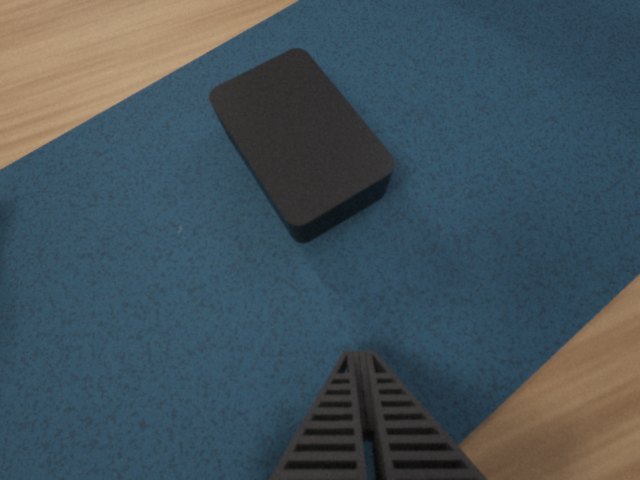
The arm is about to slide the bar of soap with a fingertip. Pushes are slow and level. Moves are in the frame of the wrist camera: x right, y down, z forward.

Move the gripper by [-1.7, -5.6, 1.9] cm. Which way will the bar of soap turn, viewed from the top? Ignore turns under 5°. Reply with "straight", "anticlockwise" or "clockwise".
straight

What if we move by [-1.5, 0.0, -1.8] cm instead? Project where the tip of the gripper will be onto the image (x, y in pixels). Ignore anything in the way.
[317, 378]
